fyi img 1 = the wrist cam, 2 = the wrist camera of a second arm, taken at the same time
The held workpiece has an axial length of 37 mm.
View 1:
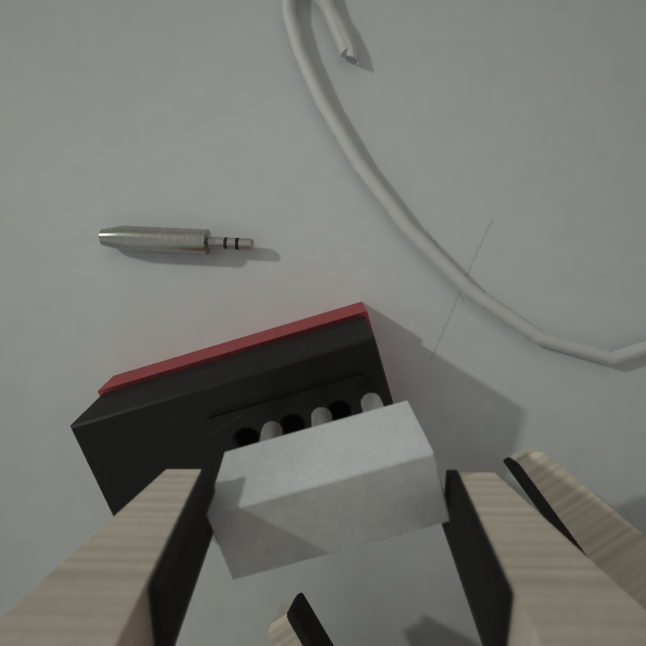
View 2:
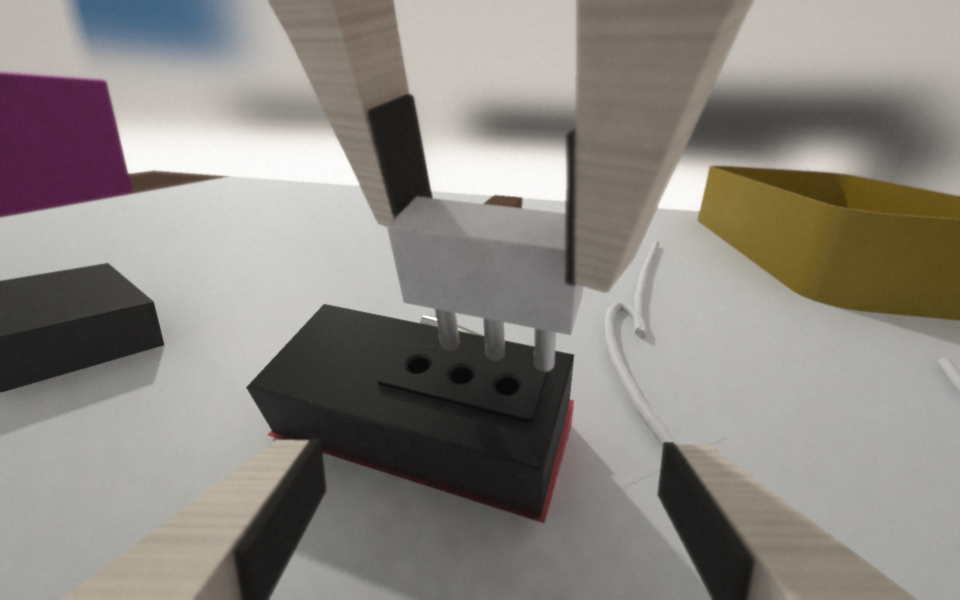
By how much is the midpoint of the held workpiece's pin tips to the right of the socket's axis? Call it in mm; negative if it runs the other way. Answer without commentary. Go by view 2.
8.8
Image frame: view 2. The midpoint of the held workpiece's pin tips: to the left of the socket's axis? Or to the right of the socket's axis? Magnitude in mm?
Right, 8.8 mm
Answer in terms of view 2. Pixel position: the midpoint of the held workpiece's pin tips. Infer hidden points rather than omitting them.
x=495, y=353
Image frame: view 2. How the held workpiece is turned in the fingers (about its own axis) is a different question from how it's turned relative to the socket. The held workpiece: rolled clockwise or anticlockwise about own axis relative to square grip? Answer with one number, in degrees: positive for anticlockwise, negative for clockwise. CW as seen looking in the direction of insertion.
16
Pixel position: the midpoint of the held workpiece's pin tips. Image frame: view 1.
x=321, y=416
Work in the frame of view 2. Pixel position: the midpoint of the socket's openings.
x=461, y=373
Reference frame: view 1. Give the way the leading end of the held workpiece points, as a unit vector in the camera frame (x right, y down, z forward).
[-0.03, -0.25, 0.97]
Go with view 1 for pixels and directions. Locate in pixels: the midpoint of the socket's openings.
x=293, y=427
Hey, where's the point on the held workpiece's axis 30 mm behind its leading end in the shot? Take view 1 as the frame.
x=327, y=494
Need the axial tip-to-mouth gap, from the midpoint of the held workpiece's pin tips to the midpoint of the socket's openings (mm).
6.0 mm
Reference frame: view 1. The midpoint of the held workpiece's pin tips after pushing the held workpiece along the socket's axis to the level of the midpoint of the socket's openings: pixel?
x=320, y=405
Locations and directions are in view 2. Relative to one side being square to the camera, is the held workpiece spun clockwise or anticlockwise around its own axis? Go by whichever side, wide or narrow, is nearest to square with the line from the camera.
Clockwise
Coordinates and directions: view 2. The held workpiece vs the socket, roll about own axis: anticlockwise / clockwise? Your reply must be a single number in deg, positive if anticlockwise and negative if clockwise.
0
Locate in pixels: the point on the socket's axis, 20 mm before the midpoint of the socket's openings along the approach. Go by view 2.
x=453, y=313
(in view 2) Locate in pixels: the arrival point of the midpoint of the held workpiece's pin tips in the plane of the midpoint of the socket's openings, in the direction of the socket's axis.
x=496, y=370
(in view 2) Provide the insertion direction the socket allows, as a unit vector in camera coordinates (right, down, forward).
[0.06, 0.77, 0.63]
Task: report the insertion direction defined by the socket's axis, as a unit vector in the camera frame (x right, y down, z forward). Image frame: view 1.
[-0.03, -0.25, 0.97]
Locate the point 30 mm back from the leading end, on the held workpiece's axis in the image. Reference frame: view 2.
x=489, y=249
